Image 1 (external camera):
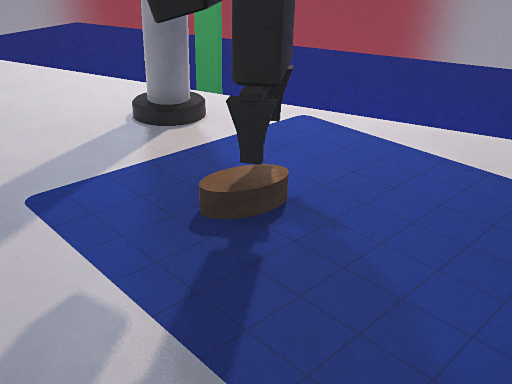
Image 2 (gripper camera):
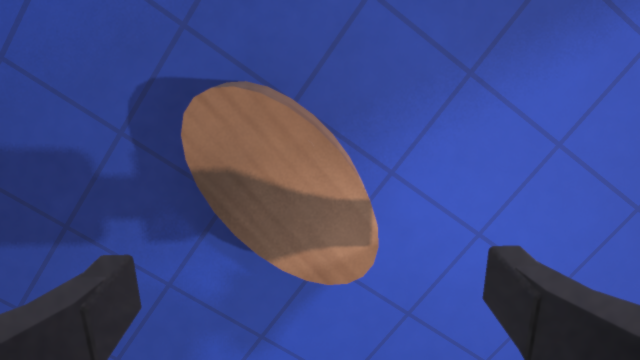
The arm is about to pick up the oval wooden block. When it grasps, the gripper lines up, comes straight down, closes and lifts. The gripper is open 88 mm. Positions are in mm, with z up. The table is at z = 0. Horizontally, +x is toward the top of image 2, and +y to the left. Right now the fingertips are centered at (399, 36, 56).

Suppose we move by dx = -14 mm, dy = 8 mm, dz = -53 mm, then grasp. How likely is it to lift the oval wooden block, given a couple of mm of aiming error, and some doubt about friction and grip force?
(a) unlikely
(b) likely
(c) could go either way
c

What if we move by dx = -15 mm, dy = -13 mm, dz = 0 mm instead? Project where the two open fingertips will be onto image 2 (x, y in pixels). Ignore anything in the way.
(194, 330) and (524, 321)

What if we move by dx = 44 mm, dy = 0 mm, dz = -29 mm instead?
(158, 94) and (461, 89)

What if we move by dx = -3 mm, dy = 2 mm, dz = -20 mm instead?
(158, 257) and (448, 250)

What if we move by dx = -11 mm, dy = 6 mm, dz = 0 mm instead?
(120, 320) and (456, 311)

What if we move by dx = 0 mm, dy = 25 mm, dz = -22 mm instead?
(84, 244) and (375, 237)

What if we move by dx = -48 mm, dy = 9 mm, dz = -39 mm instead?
(173, 337) and (404, 331)
